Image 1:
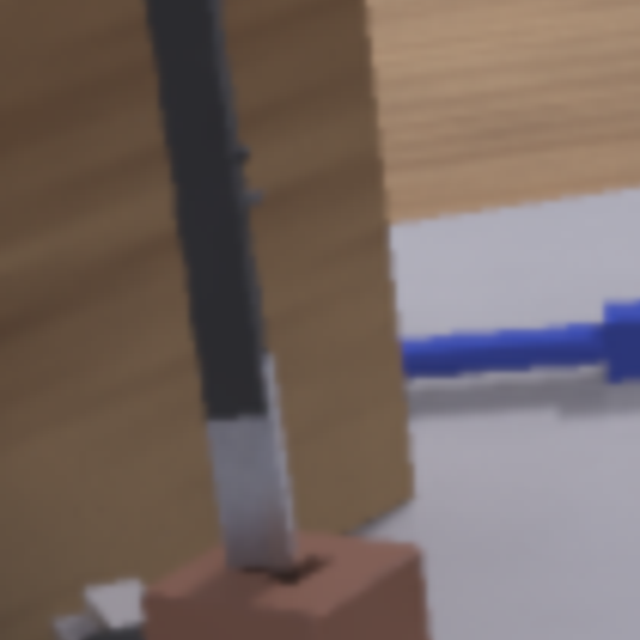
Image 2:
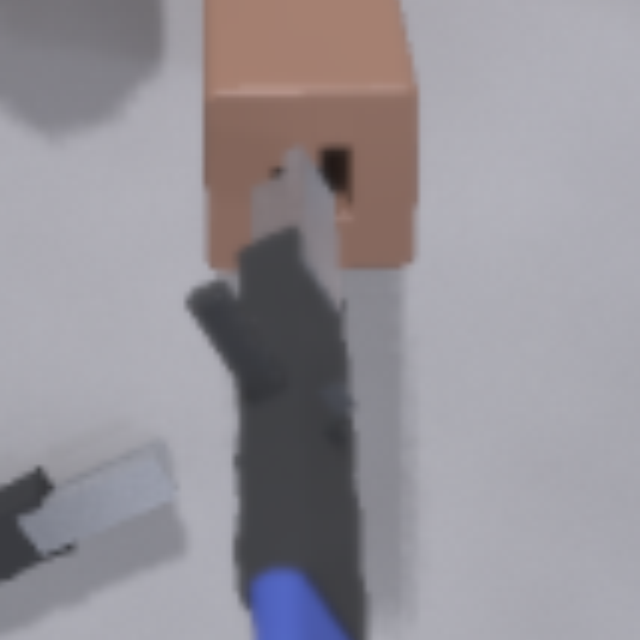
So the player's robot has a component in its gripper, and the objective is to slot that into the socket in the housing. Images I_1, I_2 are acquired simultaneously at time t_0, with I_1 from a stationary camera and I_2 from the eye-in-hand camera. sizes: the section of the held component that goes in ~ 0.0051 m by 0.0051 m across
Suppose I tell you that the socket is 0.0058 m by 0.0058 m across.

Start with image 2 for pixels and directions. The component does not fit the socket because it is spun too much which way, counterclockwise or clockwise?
counterclockwise

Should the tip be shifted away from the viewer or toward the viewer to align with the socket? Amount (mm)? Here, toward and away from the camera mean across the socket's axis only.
0 mm

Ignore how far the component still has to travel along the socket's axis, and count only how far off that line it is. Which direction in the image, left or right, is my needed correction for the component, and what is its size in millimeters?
Right, 2 mm

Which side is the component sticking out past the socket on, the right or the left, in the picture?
left

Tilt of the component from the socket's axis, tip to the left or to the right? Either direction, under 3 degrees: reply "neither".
neither
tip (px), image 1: (262, 562)
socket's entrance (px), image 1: (281, 568)
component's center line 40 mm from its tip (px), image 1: (186, 24)
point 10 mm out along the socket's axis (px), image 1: (266, 439)
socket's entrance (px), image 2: (311, 183)
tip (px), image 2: (287, 182)
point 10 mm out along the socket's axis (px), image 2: (319, 258)
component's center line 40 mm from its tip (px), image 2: (301, 559)
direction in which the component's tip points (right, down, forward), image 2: [-0.01, -0.39, 0.92]
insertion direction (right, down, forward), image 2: [-0.03, -0.39, 0.92]
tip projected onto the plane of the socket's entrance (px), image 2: (287, 181)
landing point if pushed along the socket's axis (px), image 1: (262, 565)
